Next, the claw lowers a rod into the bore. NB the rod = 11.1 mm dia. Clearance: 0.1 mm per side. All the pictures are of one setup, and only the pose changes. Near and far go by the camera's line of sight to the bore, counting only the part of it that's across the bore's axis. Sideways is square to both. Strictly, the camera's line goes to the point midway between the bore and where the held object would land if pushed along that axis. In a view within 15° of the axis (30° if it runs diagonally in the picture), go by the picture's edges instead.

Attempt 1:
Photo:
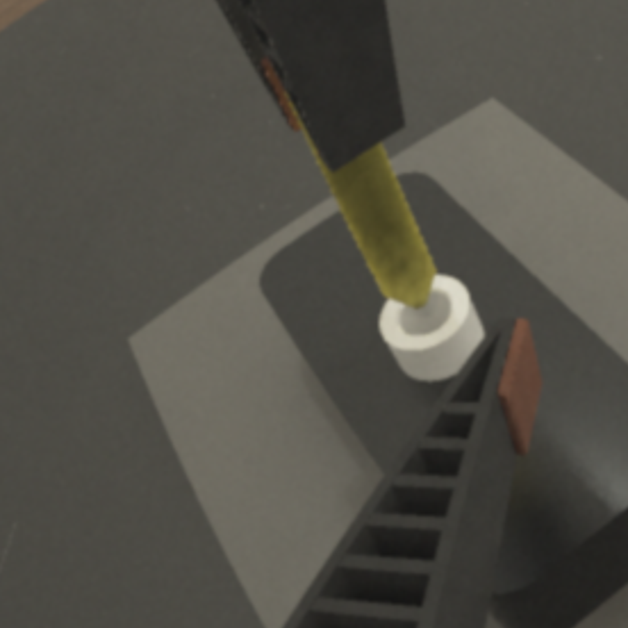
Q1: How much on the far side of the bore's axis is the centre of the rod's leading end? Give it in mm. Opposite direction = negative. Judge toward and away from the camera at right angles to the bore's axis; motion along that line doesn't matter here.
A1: 0.0

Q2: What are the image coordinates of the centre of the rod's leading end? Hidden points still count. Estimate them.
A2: [419, 301]

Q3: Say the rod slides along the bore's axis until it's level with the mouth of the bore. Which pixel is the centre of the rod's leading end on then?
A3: [424, 311]

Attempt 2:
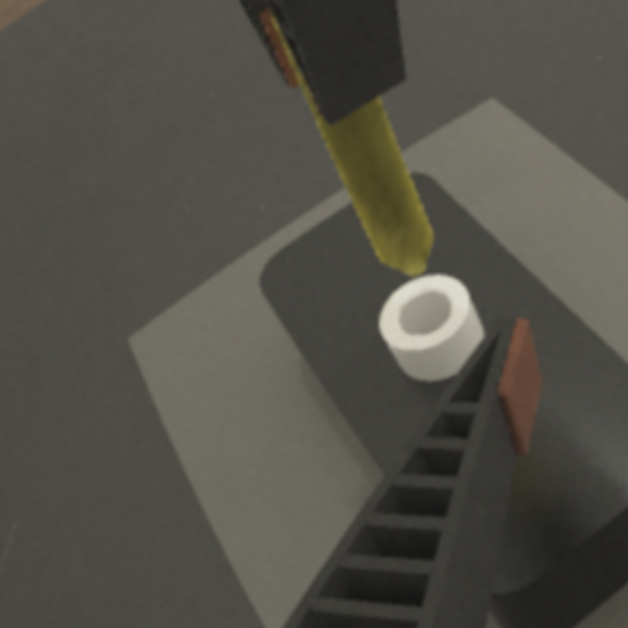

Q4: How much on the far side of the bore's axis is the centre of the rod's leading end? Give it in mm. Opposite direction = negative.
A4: 1.0

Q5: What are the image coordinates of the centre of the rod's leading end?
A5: [416, 268]

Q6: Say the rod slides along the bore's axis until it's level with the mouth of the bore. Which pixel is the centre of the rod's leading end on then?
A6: [432, 303]

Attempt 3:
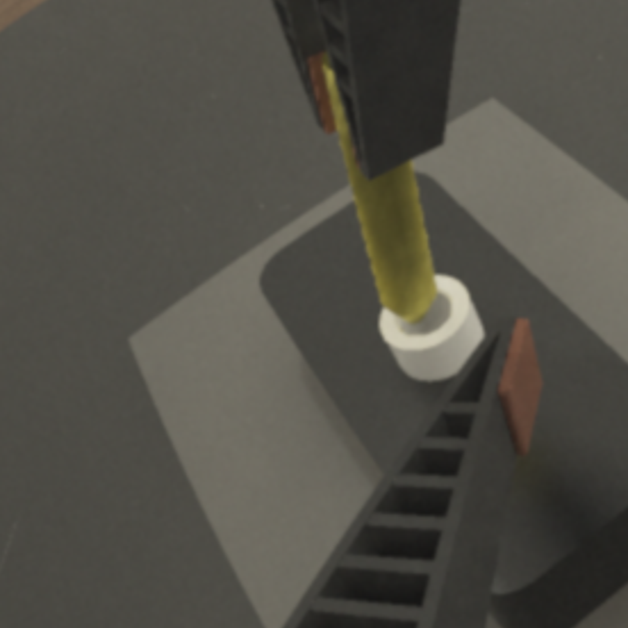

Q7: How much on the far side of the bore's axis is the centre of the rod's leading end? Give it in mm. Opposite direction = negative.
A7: -0.5

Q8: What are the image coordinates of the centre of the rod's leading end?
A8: [414, 316]

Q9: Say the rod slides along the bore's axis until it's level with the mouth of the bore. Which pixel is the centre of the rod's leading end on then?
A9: [415, 318]
